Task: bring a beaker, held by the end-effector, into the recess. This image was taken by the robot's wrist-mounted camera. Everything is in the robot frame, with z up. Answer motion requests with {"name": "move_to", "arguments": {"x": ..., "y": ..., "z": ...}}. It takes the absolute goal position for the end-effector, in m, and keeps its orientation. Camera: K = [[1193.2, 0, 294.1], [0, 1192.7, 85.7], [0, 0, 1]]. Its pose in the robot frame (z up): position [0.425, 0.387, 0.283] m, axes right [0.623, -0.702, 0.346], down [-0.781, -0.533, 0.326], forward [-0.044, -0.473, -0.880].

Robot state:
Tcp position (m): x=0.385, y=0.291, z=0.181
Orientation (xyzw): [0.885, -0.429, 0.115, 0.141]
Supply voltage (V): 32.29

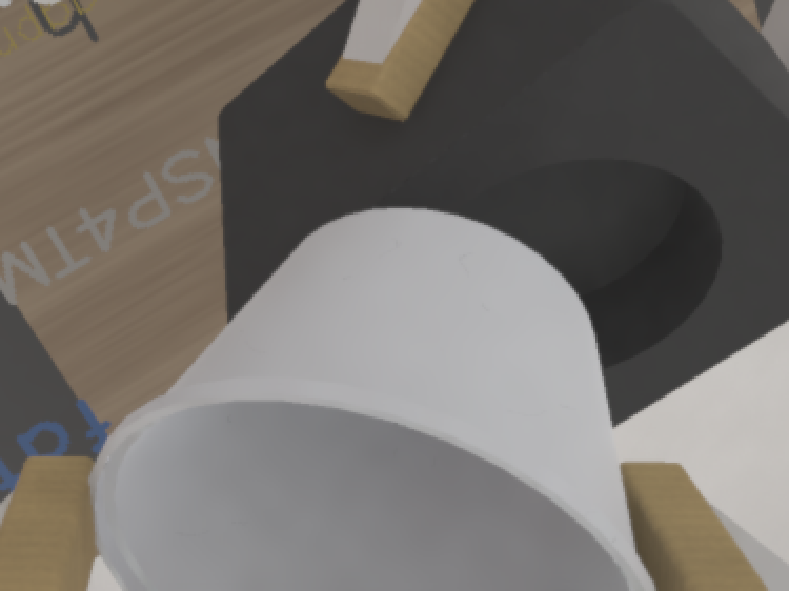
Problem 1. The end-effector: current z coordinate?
0.181
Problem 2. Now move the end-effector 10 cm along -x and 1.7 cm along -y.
{"name": "move_to", "arguments": {"x": 0.285, "y": 0.274, "z": 0.181}}
